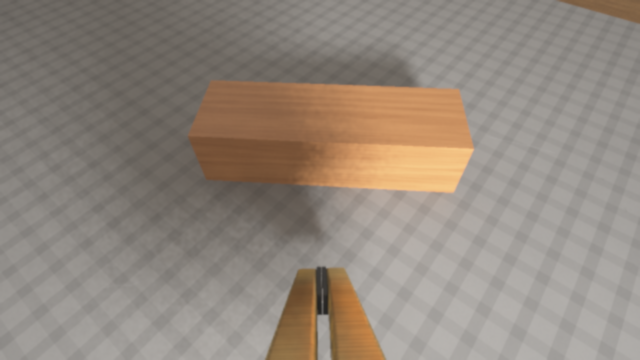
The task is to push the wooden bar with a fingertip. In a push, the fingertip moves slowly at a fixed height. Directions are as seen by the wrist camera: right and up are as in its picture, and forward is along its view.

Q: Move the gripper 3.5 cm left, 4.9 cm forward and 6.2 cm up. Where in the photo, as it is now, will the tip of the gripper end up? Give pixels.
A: (252, 128)

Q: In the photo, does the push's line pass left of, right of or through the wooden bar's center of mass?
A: Left of it

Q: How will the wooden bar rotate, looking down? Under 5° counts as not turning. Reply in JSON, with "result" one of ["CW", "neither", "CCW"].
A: {"result": "CW"}

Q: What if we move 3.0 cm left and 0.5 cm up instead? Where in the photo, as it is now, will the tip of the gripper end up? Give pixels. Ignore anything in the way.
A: (241, 262)
